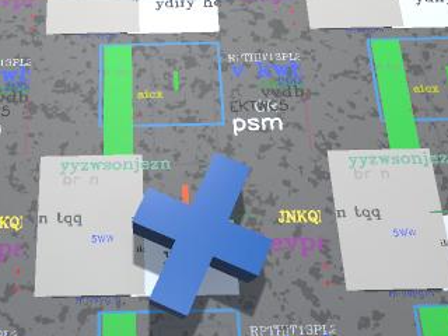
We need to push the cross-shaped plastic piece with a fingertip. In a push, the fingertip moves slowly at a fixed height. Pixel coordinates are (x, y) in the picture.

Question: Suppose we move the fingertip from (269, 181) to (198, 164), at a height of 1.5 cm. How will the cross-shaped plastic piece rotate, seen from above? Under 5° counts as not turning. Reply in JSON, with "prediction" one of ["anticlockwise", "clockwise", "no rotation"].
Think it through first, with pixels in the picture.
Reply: In the picture, it goes mostly left.
The center of mass is at (199, 236).
The push's line passes above the center of mass.
Pushing left, above the center of mass, turns it counterclockwise.
Answer: {"prediction": "anticlockwise"}
